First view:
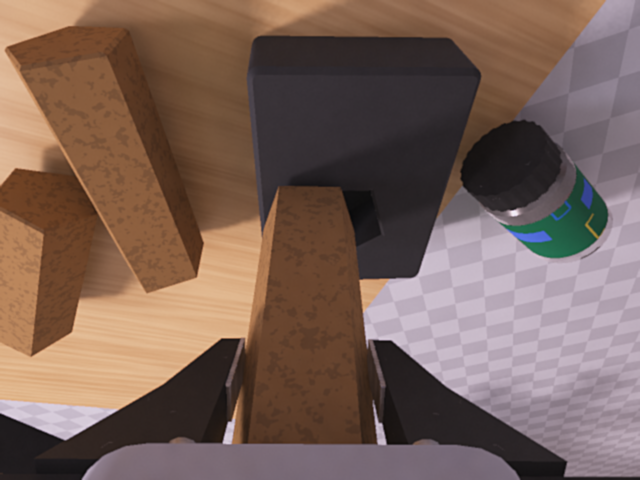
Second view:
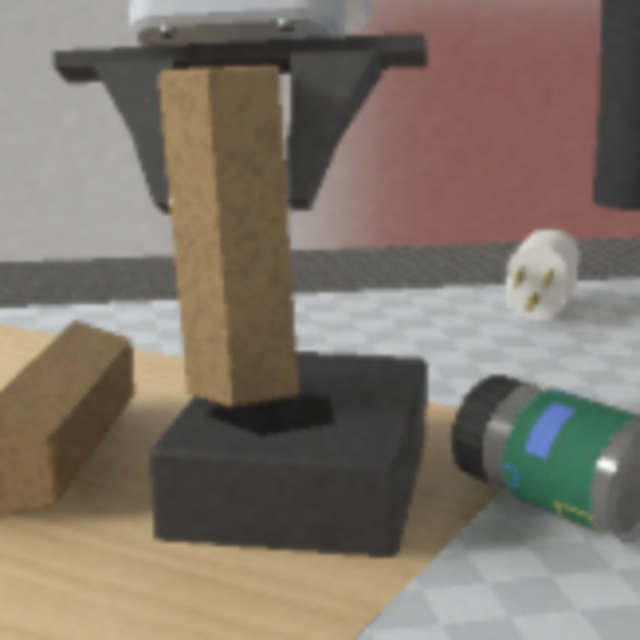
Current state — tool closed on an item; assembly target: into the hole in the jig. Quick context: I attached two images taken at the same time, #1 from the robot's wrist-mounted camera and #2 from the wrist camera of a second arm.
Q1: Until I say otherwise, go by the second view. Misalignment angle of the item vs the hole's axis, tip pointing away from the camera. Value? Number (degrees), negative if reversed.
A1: -3

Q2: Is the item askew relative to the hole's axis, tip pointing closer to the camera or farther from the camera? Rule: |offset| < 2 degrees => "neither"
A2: Closer

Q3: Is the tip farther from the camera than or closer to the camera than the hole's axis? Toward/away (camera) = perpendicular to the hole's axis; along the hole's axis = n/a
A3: Farther

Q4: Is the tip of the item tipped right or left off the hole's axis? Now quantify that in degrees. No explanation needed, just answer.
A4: Right, 3 degrees

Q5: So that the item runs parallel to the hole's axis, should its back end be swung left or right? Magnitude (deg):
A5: Right, 3 degrees

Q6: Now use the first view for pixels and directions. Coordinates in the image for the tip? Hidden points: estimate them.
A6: (309, 217)

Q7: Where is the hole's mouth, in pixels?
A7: (335, 225)

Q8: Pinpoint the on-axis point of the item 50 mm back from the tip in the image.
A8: (307, 333)

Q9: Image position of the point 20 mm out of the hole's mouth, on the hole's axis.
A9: (341, 264)

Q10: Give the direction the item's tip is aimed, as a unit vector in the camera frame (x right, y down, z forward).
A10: [0.00, -0.66, 0.75]

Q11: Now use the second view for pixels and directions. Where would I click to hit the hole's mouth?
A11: (276, 410)

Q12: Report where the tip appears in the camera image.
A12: (247, 391)

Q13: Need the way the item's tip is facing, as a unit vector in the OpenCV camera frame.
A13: [0.05, 0.96, 0.29]

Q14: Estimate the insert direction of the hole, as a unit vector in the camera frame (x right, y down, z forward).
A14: [-0.01, 0.94, 0.34]

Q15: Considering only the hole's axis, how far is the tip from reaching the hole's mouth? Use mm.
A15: 3 mm

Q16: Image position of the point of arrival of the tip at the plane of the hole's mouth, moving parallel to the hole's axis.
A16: (247, 400)

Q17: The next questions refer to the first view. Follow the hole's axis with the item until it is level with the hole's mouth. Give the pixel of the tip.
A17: (308, 212)

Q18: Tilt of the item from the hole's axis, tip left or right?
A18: Right
